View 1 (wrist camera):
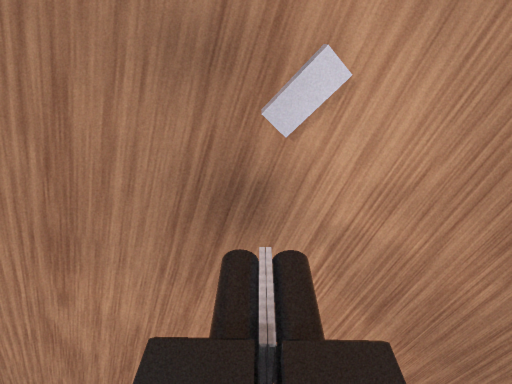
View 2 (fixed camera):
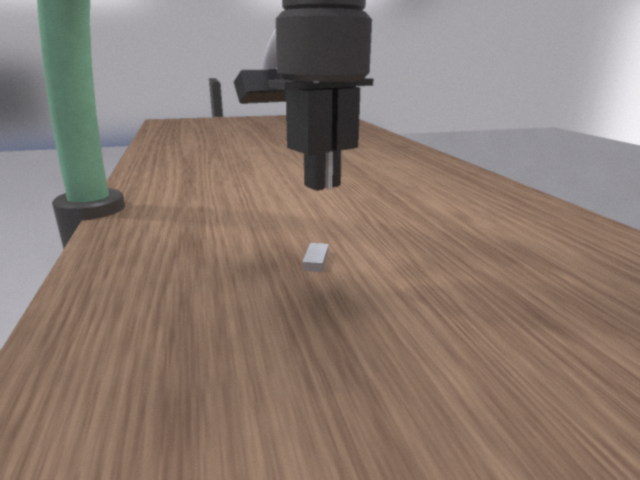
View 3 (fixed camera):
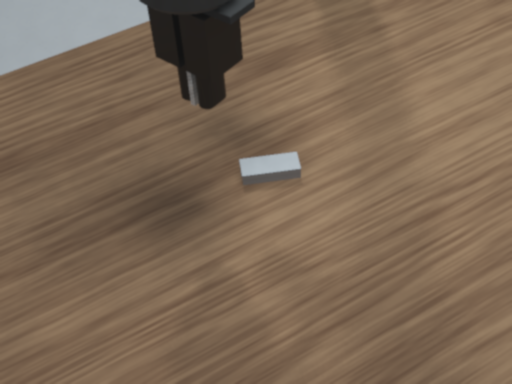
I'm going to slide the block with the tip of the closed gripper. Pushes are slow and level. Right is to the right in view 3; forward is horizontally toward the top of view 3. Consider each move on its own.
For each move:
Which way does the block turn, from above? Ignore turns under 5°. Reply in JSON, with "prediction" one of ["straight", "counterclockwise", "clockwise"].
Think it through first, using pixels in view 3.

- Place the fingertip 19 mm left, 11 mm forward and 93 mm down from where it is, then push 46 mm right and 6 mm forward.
Center of mass: (270, 168)
Path: (193, 178) to (249, 171)
The line of the push goes through the center of mass.
That leaves almost no lever to turn it.
Answer: {"prediction": "straight"}

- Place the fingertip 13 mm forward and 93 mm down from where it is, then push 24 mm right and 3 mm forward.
Center of mass: (270, 168)
Path: (216, 175) to (245, 172)
The line of the push goes through the center of mass.
That leaves almost no lever to turn it.
Answer: {"prediction": "straight"}

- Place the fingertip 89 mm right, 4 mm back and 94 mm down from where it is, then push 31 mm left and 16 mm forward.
Center of mass: (270, 168)
Path: (325, 186) to (286, 174)
The line of the push goes through the center of mass.
The fingertip meets that side 55° from head-on, so it slides along it, and the force ends up right of the center of mass.
That turns it counterclockwise.
Answer: {"prediction": "counterclockwise"}

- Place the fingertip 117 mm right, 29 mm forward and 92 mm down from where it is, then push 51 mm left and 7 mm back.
Center of mass: (270, 168)
Path: (356, 156) to (295, 164)
The line of the push goes through the center of mass.
That leaves almost no lever to turn it.
Answer: {"prediction": "straight"}
